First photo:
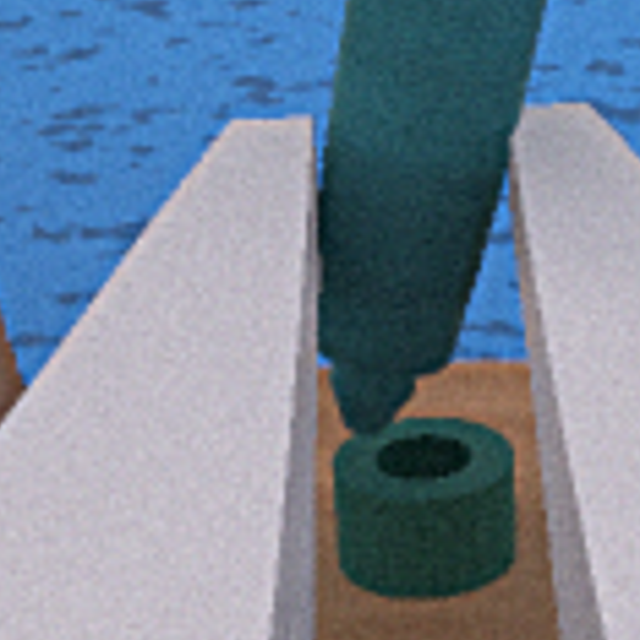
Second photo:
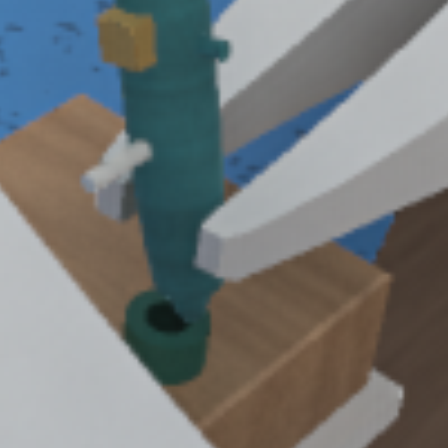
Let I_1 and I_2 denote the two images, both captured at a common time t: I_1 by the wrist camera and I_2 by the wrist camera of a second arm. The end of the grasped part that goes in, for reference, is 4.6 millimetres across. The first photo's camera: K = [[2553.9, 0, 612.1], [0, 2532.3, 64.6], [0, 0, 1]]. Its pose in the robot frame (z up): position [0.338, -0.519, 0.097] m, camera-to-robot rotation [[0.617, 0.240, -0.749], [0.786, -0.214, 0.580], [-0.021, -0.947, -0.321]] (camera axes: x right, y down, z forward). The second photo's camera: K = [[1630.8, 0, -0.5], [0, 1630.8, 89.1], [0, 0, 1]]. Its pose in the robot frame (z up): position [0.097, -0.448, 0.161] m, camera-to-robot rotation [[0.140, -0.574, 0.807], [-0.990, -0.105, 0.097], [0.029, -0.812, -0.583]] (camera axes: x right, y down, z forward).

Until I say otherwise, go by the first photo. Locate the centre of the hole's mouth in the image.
[423, 457]
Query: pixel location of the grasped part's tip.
[363, 426]
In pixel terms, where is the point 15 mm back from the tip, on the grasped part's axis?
[413, 170]
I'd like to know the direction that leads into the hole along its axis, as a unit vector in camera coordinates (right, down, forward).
[0.02, 0.95, 0.32]
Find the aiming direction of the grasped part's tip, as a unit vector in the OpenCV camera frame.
[-0.20, 0.93, 0.30]
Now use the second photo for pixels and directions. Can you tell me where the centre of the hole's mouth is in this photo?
[168, 317]
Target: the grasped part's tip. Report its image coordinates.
[191, 317]
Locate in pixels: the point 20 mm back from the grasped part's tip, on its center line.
[176, 162]
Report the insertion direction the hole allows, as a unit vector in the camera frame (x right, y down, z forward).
[-0.03, 0.81, 0.58]
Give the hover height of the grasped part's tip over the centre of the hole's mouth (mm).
2.0
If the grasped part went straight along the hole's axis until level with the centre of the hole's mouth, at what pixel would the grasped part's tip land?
[190, 330]
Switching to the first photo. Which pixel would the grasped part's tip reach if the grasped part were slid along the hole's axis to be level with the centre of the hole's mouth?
[365, 460]
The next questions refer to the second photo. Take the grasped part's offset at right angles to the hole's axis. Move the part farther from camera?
Yes
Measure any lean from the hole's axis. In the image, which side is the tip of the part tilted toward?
Right
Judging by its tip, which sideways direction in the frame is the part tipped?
Right
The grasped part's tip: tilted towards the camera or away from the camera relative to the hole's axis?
Towards
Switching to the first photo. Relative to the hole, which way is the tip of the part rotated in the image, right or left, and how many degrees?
Left, 12.8 degrees
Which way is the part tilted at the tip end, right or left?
Left
